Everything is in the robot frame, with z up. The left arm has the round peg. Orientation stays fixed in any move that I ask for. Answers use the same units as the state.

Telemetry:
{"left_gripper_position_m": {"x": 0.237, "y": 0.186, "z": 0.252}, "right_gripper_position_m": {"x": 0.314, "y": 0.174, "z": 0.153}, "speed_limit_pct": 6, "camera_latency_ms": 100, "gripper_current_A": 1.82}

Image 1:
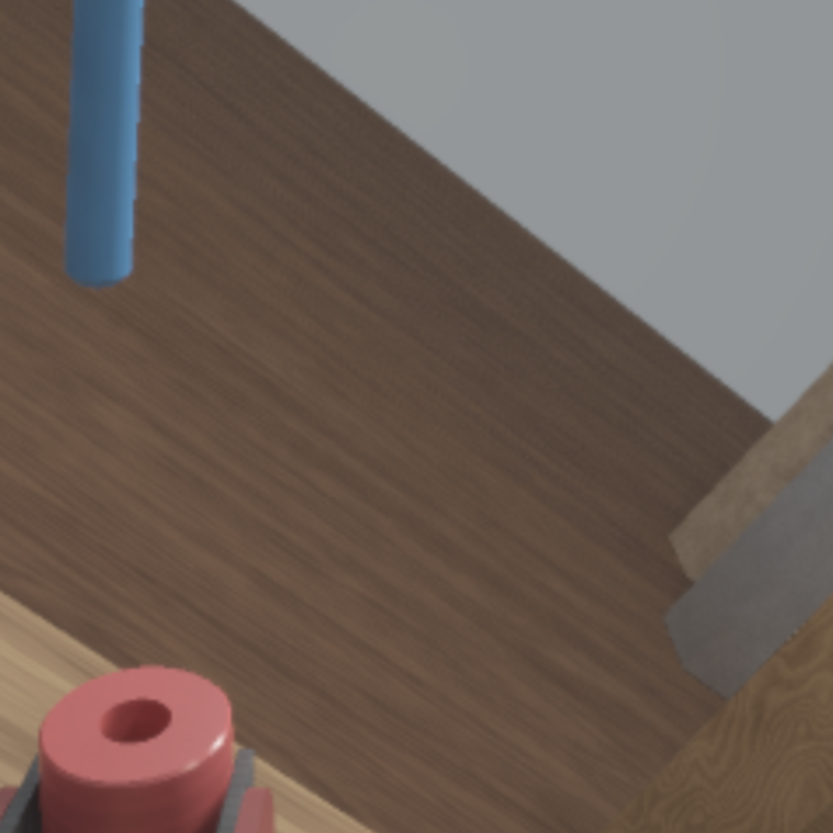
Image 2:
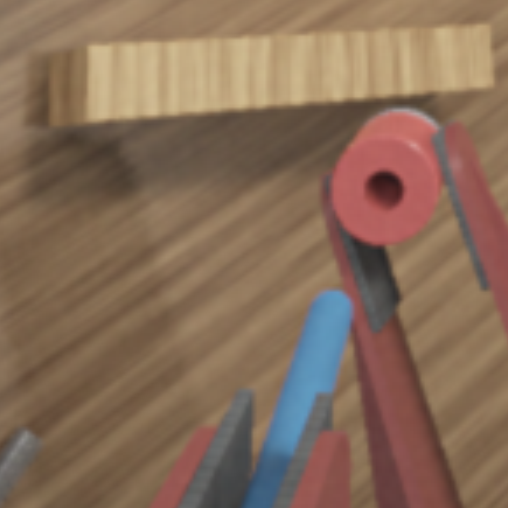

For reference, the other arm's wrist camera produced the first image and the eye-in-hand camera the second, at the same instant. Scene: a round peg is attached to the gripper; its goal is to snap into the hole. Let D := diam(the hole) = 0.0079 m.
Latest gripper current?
1.82 A
